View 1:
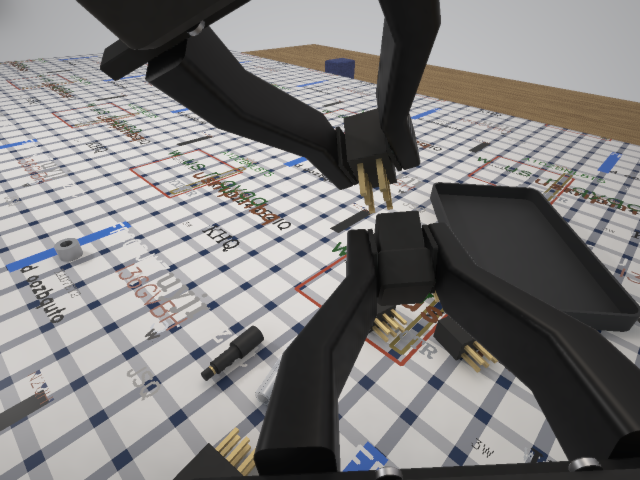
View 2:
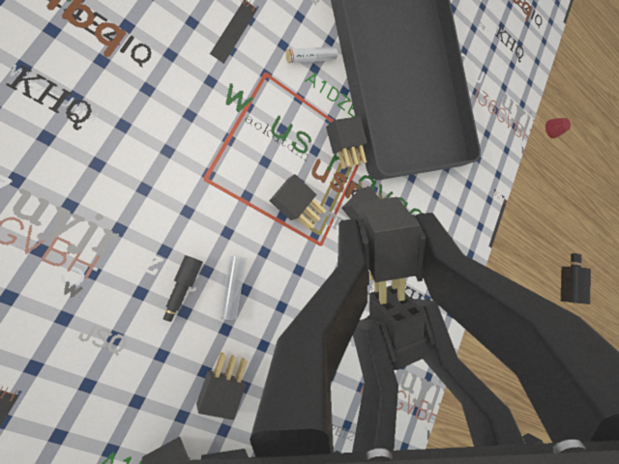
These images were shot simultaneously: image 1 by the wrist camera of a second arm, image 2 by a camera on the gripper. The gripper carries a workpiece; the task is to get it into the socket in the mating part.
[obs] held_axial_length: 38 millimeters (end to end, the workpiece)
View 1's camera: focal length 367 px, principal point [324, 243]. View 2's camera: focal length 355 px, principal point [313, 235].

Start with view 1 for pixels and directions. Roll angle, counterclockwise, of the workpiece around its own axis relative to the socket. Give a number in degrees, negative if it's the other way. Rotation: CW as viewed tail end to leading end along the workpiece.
-15
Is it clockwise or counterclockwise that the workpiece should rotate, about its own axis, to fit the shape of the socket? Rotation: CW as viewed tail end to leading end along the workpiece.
Counterclockwise
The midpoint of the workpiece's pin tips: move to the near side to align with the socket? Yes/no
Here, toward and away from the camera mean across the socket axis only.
No
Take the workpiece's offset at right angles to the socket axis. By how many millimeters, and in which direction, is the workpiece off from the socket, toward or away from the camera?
1.3 mm toward the camera
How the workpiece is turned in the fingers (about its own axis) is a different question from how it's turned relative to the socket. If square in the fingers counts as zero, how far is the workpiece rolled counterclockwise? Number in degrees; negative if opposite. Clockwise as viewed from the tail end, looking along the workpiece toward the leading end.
8
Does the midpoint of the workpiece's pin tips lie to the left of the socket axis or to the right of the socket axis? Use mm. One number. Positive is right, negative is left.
-5.6
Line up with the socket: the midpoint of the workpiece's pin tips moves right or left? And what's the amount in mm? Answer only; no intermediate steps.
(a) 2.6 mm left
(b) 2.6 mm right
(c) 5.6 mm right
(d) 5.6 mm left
c
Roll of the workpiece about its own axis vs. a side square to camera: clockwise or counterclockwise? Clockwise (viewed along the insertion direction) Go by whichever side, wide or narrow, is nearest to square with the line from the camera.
Clockwise
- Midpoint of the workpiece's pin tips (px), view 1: [377, 201]
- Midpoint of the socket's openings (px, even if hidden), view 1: [394, 225]
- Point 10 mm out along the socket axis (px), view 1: [391, 204]
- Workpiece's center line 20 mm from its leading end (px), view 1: [372, 162]
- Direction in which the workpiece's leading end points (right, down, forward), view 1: [0.05, 0.91, -0.41]
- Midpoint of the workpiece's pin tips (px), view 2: [386, 288]
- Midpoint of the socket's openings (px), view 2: [395, 302]
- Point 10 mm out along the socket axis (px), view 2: [396, 286]
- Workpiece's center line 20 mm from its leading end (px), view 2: [386, 251]
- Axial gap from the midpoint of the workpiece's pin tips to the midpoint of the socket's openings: 11.5 mm
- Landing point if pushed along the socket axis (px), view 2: [385, 307]
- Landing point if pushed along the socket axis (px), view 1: [380, 226]
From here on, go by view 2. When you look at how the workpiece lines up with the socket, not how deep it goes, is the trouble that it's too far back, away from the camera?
No
